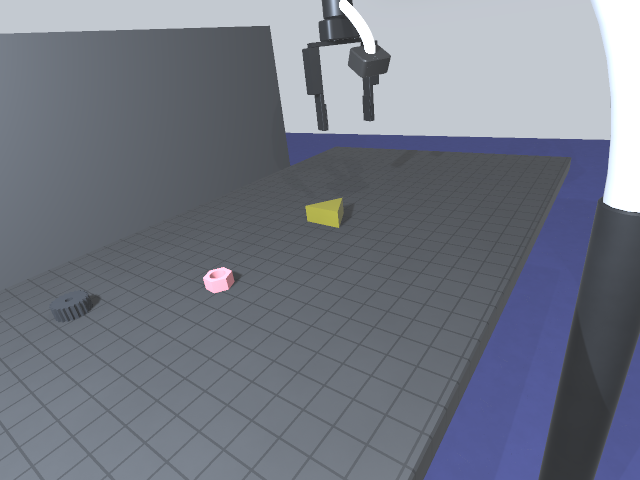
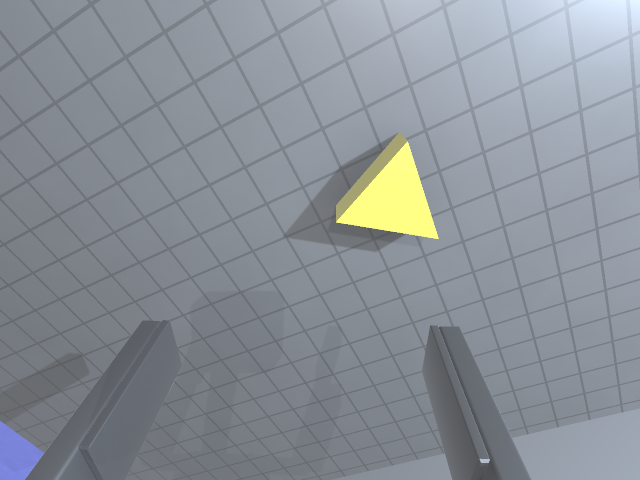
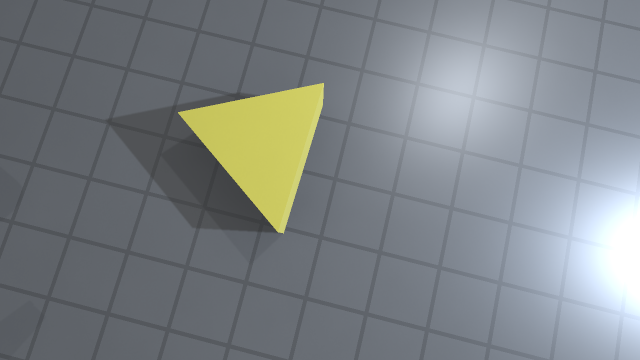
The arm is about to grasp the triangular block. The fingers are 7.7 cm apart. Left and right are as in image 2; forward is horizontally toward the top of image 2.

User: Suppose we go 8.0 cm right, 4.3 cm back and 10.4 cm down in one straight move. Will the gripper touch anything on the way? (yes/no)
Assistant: no
